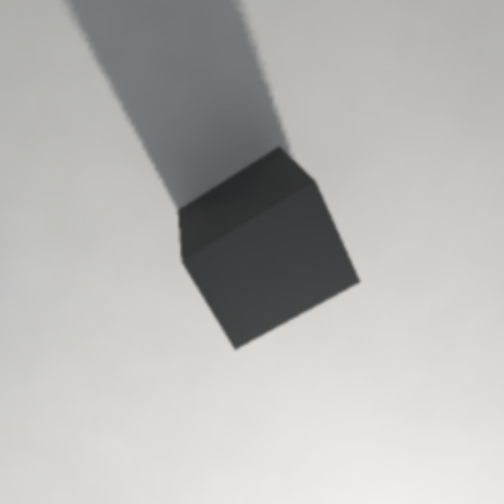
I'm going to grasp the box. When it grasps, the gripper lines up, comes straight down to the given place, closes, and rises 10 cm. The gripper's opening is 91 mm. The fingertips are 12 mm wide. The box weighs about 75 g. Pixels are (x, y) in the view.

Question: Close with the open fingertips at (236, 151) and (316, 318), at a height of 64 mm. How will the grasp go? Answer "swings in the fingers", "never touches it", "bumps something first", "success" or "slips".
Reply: success
